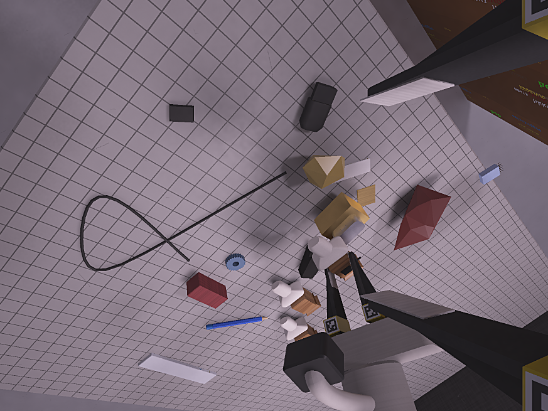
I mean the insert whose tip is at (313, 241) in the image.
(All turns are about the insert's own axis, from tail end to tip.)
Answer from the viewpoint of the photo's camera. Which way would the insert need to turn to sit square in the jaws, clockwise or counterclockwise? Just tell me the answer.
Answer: Clockwise

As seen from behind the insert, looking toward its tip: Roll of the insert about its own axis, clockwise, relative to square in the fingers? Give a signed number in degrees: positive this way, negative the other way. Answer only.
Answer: 14

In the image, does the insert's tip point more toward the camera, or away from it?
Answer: Toward

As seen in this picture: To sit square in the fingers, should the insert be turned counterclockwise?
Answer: No
